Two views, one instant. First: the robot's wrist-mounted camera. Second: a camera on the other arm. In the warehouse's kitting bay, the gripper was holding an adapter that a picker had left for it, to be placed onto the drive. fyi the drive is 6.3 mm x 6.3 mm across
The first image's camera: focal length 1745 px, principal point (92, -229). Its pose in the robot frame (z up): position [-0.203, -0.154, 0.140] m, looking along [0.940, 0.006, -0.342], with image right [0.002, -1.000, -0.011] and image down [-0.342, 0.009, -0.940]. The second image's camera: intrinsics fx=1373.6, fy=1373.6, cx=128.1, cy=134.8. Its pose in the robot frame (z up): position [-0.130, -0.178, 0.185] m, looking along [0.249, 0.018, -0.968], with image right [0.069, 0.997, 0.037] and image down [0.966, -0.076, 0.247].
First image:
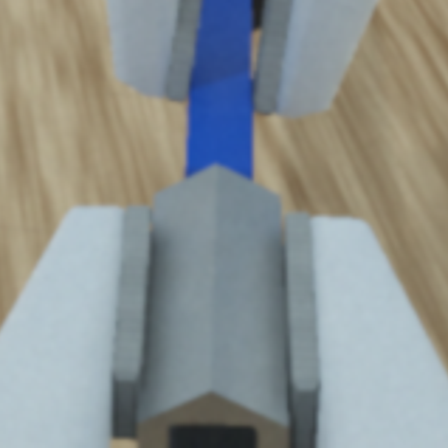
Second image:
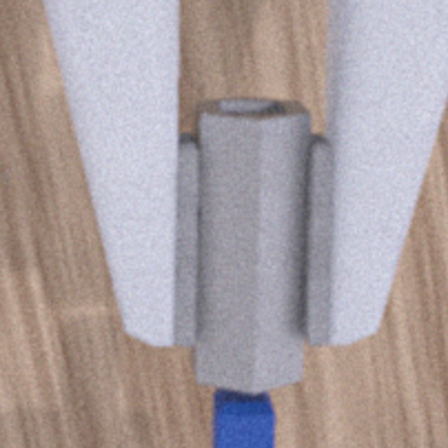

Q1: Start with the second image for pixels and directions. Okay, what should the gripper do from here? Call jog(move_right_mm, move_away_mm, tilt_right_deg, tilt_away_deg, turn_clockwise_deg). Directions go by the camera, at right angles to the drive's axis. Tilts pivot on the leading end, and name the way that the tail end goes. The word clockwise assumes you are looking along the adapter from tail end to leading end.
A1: jog(0.0, -0.1, 0, 0, 3)
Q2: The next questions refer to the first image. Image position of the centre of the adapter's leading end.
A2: (218, 222)
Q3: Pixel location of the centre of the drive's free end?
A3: (218, 204)
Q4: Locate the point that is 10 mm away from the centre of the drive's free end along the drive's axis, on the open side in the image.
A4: (217, 274)
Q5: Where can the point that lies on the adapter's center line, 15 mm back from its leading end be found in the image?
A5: (215, 333)
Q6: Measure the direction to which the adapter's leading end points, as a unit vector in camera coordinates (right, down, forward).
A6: [0.08, -0.37, 0.93]
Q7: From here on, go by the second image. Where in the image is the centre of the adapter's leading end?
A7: (244, 371)
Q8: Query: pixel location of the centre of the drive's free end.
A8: (244, 394)
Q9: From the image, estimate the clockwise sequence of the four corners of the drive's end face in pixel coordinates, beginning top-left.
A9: (217, 385), (265, 385), (270, 404), (222, 404)
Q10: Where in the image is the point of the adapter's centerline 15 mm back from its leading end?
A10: (248, 239)
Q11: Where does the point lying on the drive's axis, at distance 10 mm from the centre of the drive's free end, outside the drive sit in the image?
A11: (246, 307)
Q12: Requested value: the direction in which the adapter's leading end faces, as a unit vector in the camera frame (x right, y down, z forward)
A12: [-0.01, 0.98, 0.22]
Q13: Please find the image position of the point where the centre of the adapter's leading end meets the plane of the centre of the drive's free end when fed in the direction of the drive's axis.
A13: (243, 394)
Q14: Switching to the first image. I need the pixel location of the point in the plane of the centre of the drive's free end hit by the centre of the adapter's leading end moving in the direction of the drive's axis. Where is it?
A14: (218, 205)
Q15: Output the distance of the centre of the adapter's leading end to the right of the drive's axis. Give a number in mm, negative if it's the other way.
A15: 0.0
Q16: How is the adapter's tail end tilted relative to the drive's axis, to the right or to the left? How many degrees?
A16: 0.2° left
